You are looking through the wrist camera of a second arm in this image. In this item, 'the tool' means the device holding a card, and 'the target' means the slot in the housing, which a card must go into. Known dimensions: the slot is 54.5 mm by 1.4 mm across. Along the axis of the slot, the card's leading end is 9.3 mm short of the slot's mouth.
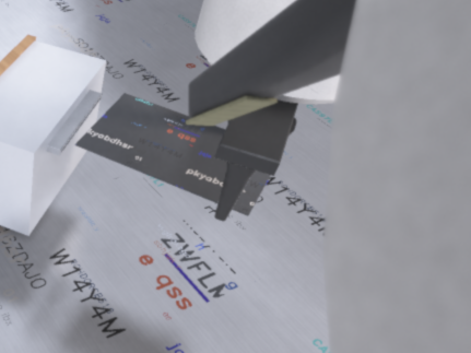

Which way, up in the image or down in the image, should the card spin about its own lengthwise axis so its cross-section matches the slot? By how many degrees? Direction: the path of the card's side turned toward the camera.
0°
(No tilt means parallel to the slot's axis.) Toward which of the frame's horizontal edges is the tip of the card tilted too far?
Toward the top edge
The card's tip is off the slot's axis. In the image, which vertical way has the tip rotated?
Up
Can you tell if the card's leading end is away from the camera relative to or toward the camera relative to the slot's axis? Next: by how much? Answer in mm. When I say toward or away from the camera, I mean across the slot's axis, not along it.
Unclear from this view: probably between 11.0 mm toward and 0.0 mm. A closer look or another angle would help.
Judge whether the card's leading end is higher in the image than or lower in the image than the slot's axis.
higher
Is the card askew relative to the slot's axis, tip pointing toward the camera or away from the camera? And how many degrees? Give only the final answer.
away, 5°
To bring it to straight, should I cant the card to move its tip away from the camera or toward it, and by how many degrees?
Tip toward the camera, 5°
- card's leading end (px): (100, 117)
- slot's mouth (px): (82, 123)
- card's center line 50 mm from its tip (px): (193, 153)
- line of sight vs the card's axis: 72°
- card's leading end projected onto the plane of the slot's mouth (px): (83, 112)
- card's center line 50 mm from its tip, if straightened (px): (196, 147)
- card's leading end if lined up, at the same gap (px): (98, 128)
